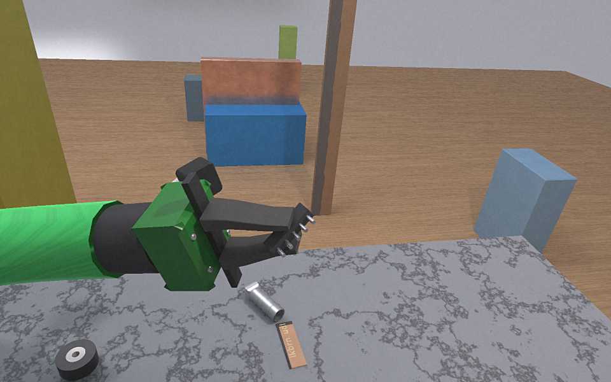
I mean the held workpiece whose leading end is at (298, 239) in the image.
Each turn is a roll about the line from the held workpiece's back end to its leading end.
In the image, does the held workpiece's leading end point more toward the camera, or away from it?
Toward
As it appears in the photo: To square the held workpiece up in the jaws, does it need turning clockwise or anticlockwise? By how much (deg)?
23.9° clockwise
